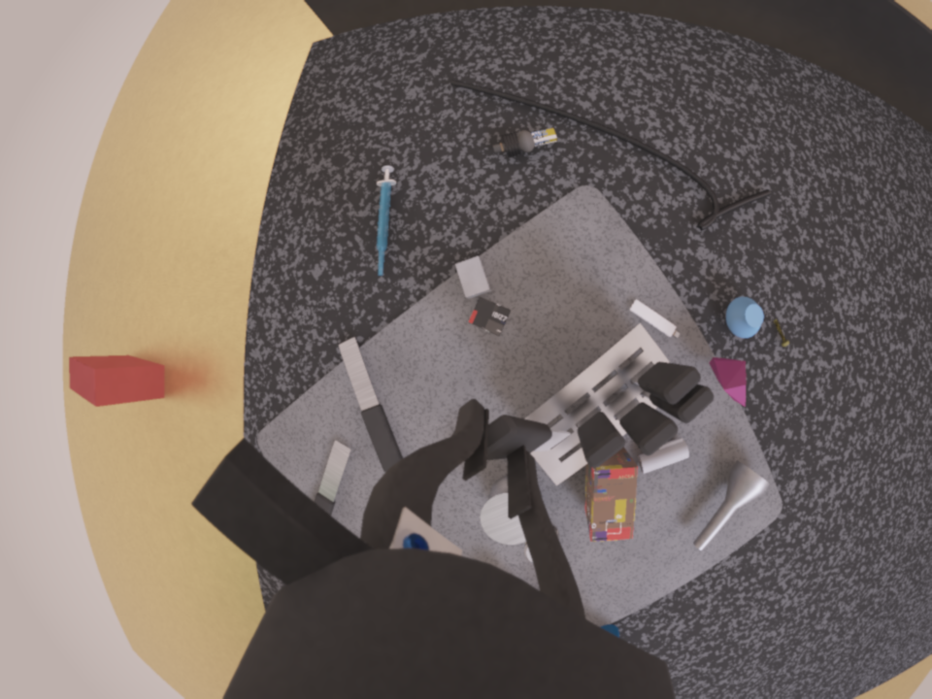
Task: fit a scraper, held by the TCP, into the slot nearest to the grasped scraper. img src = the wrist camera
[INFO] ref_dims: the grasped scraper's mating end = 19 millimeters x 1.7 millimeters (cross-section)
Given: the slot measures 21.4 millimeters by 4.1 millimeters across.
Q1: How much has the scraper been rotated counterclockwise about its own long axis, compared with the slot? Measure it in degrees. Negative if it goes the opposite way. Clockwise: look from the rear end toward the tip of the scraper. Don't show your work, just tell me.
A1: -1
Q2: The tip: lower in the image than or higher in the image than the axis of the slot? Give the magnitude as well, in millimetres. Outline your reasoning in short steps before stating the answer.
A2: Tip at (559, 441), slot at (560, 438)
Gap along the axis ≈ 13.8 mm
Pushed straight in, it lands at (559, 436)
Its miss has a component of 2.1 px up in the image
Scale that way ≈ 1.35 px/mm
Offset = 2.1 / 1.35 = 1.6 mm
Final answer: higher, 1.6 mm
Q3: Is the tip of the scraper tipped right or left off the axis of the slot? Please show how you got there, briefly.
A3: Tip at (559, 441)
50 mm back along its center line: (540, 440)
If it were straight, that would be at (561, 464)
The difference has a component of 21.7 px left
At about 1.81 px/mm, that's 21.7 / 1.81 = 12.0 mm
Its rear end leans asin(12.0 / 50) = 14° that way, so its tip points right
Final answer: right
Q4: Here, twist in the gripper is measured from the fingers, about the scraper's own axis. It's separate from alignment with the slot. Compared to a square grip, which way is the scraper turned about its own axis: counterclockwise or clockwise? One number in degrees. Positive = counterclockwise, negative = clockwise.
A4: -2
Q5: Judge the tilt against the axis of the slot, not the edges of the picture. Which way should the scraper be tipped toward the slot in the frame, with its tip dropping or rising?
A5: rising
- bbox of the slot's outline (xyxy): [547, 427, 574, 449]
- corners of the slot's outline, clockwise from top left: (547, 445), (571, 427), (574, 431), (550, 449)
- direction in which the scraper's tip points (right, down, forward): [0.44, 0.24, 0.87]
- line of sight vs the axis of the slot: 14°
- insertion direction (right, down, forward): [0.22, -0.01, 0.98]
